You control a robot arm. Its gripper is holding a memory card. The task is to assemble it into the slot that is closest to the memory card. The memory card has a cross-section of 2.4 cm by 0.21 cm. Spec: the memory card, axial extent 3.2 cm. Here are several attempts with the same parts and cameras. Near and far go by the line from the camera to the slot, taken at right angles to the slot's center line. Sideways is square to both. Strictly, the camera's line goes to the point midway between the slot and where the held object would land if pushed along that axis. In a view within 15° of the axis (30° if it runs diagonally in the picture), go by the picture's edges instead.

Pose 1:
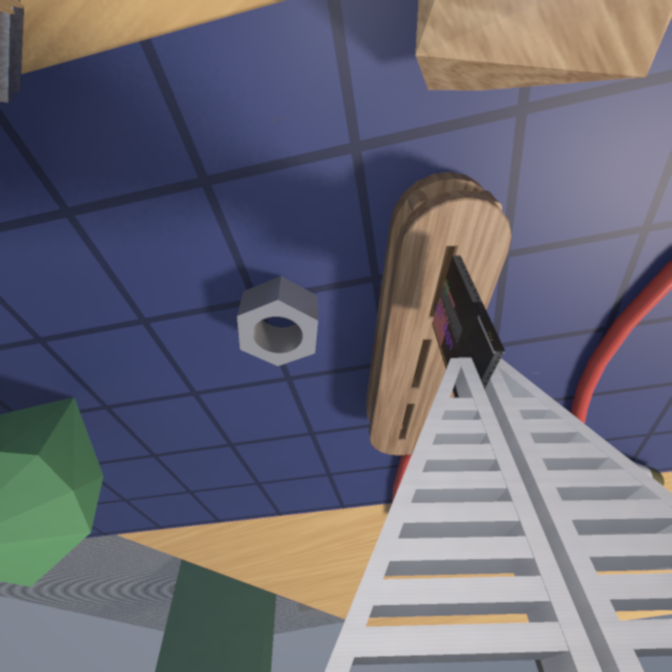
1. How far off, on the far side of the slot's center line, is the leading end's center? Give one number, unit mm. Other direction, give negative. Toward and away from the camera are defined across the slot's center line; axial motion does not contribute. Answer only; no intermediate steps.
-2.1

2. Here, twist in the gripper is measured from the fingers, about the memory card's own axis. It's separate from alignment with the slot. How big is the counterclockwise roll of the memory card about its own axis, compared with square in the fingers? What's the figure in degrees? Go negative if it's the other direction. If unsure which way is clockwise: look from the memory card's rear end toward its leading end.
0

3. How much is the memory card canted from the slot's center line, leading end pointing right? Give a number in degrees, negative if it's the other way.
1

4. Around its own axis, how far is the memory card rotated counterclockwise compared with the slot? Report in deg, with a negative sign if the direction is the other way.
0

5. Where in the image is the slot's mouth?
(441, 285)

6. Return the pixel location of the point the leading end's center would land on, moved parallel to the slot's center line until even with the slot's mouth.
(439, 279)

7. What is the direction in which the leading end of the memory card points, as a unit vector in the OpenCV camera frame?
[-0.03, -0.72, 0.69]

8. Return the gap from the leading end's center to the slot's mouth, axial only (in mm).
5.9

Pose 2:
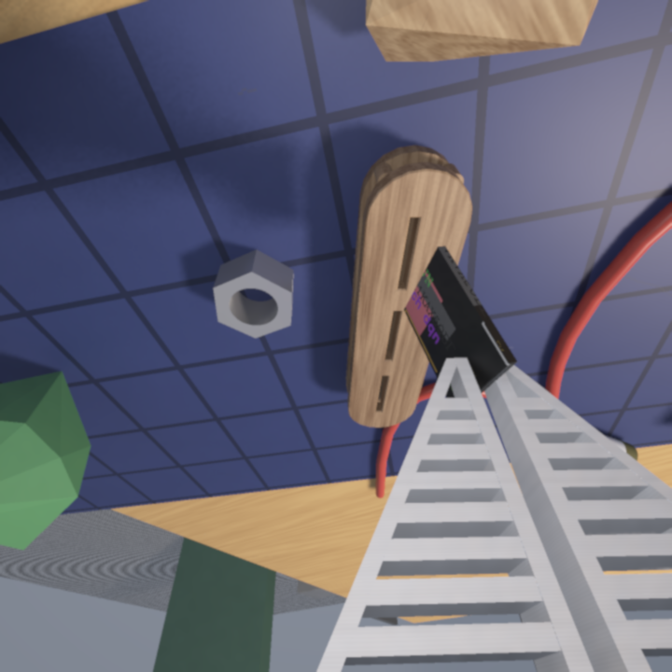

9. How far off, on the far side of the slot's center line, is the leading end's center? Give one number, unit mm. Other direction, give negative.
-3.1

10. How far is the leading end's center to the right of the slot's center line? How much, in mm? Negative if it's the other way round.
1.7

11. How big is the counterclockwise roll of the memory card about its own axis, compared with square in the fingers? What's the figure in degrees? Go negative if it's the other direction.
-9

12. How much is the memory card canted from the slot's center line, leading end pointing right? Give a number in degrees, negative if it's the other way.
-9

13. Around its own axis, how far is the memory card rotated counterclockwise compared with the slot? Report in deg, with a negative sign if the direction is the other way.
-7

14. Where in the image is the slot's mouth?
(407, 256)

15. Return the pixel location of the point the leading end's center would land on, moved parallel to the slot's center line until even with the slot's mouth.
(410, 245)

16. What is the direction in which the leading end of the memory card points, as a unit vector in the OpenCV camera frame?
[-0.29, -0.82, 0.50]

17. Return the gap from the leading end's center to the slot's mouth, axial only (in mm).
16.9

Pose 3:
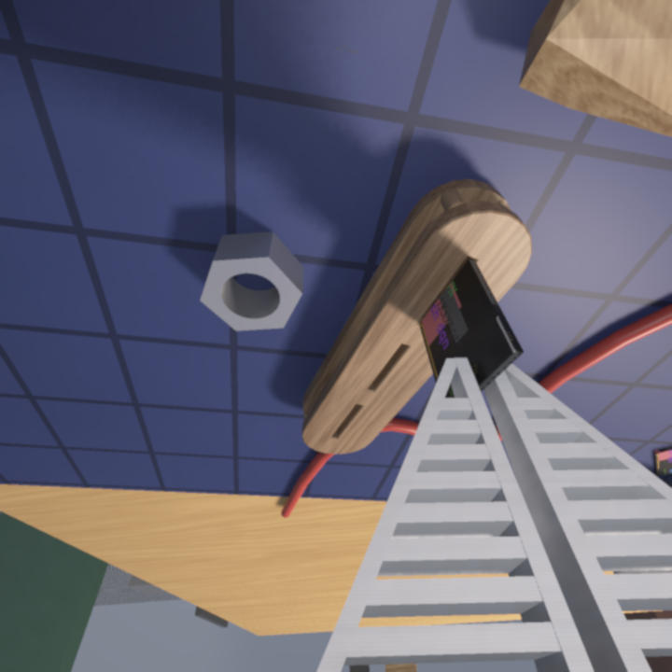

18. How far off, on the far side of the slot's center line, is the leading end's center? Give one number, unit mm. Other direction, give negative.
0.0

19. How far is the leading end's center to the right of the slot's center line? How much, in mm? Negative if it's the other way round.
0.1

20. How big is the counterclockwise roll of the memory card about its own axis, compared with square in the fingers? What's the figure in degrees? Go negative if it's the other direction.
-21

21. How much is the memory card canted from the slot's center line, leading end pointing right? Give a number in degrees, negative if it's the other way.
0

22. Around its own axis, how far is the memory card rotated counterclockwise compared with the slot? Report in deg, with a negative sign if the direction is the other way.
0

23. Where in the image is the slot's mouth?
(444, 294)

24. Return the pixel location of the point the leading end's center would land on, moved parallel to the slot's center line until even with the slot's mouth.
(445, 294)

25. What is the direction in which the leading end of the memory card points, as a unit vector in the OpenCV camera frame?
[-0.02, -0.69, 0.72]

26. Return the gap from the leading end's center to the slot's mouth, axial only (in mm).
0.2

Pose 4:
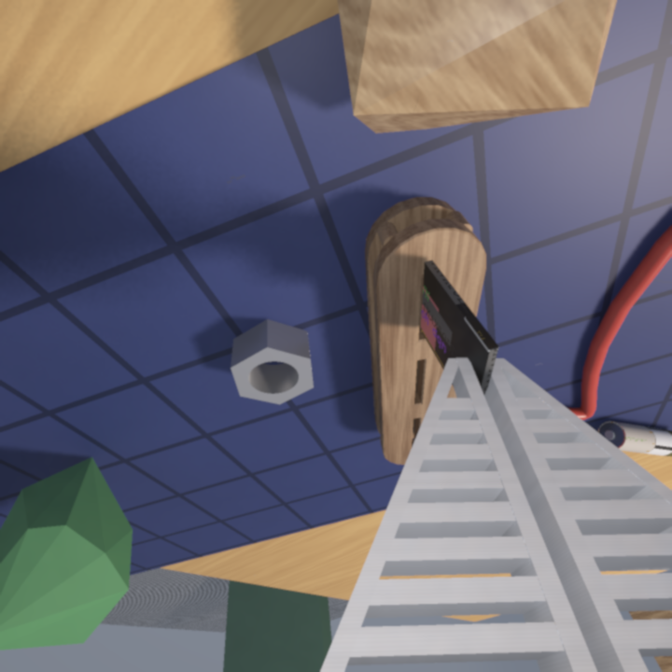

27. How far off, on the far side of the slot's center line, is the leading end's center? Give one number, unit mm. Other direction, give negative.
-5.3

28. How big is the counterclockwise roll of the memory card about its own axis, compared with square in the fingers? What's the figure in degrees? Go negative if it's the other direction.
8

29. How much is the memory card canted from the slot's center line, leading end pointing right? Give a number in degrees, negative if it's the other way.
-5

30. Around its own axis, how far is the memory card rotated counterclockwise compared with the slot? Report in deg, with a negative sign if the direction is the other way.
1

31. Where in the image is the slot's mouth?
(425, 310)

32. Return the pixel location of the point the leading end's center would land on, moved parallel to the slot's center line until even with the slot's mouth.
(424, 295)

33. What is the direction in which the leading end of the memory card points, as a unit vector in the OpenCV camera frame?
[-0.21, -0.66, 0.72]

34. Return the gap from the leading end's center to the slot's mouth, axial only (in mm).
0.9

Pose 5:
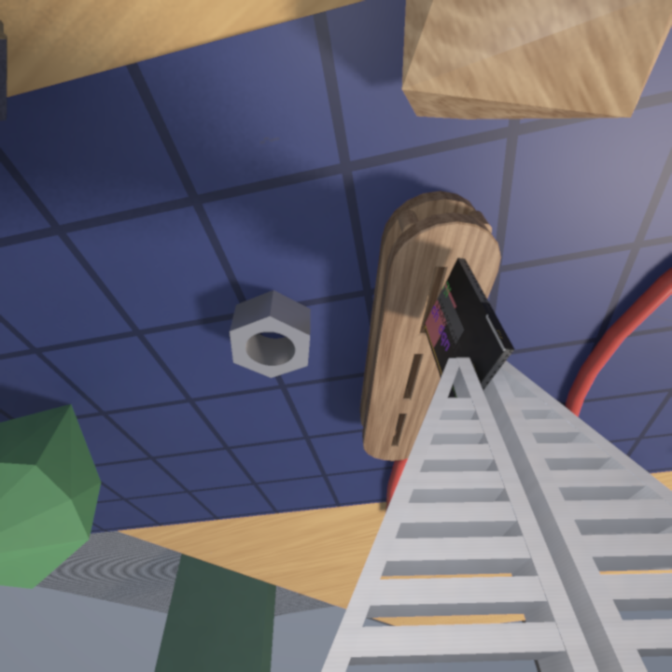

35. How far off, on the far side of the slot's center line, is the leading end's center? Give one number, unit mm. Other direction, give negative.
-4.3

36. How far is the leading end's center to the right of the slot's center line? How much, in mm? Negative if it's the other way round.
3.6

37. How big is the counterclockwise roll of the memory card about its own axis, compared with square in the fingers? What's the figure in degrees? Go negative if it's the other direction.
-10

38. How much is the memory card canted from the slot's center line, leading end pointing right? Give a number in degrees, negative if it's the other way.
-1

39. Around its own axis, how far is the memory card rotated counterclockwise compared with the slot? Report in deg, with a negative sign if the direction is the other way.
-10

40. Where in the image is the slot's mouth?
(431, 303)

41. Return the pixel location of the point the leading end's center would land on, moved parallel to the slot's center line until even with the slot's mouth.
(440, 288)

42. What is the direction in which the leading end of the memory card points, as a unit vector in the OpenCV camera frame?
[-0.05, -0.69, 0.72]

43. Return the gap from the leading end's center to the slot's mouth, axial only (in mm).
2.8

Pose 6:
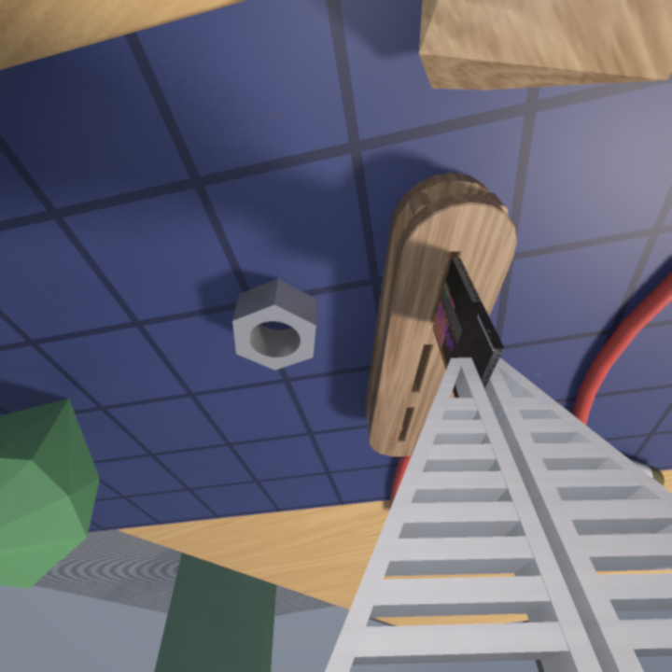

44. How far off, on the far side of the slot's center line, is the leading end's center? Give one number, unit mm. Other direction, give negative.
0.0

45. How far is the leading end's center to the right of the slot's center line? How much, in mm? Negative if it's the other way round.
0.0

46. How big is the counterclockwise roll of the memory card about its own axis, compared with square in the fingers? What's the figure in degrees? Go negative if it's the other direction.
0

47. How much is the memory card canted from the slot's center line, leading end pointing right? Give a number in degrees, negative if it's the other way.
0

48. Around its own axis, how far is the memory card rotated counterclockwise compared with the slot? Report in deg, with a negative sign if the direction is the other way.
0

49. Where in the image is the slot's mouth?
(443, 290)

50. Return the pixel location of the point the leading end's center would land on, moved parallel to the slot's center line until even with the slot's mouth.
(443, 290)

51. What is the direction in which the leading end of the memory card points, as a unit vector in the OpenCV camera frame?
[-0.02, -0.69, 0.72]

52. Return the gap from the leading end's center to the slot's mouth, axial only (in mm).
1.7

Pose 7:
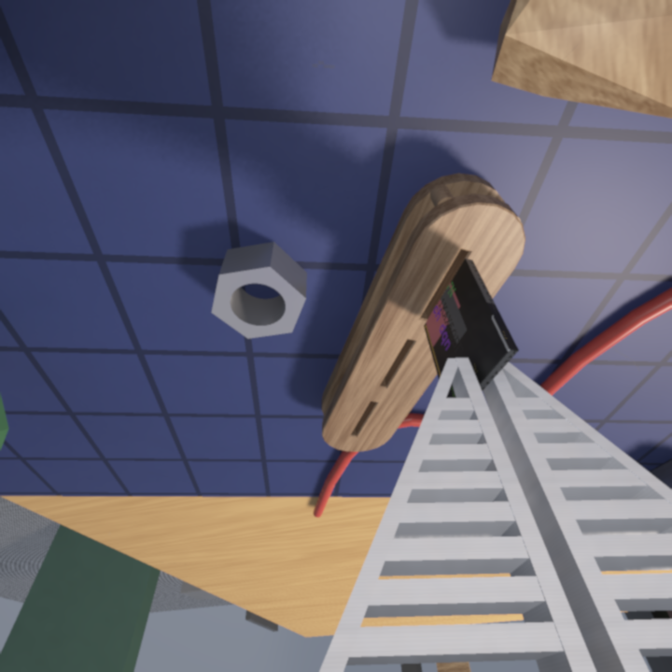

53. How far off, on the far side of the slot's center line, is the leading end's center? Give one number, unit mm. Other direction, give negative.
0.1

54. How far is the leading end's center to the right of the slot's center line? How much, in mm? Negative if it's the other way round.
0.0

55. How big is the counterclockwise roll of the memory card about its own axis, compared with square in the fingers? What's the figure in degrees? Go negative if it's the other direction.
-15

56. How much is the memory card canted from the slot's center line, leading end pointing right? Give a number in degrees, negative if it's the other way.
0

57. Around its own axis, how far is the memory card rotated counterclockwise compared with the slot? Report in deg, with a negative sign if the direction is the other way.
0

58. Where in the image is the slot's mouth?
(443, 287)

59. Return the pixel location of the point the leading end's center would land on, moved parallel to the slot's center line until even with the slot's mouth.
(443, 288)

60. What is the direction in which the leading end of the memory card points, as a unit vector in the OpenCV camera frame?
[-0.01, -0.69, 0.72]

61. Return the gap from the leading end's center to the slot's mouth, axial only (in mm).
3.1

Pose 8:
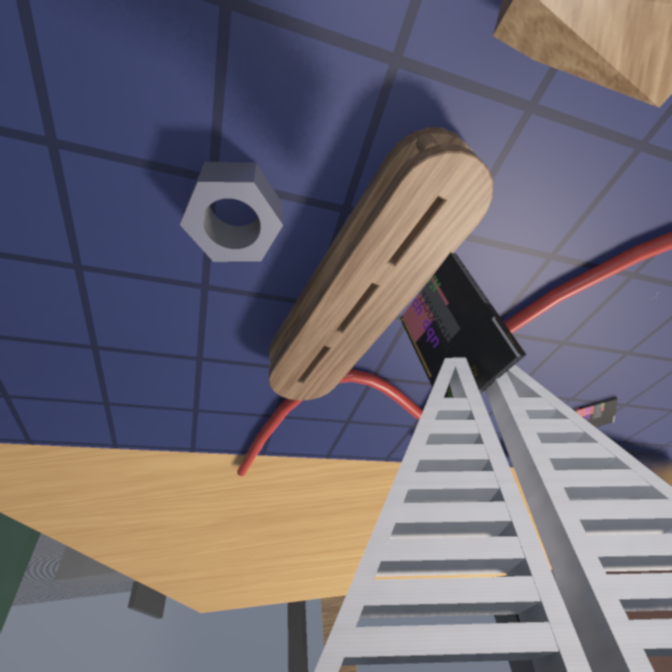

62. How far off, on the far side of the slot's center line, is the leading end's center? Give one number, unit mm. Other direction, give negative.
1.9

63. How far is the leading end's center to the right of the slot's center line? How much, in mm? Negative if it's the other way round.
-3.2

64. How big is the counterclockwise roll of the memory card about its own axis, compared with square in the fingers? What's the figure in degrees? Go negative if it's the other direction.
-23

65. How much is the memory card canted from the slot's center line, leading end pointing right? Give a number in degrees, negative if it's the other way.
-5

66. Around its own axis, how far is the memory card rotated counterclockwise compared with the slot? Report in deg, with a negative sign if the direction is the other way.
6

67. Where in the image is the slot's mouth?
(414, 233)

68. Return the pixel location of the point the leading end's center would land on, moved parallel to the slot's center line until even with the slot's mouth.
(407, 242)

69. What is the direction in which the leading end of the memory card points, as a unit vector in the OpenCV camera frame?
[-0.23, -0.75, 0.62]

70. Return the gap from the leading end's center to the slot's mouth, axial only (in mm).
21.8
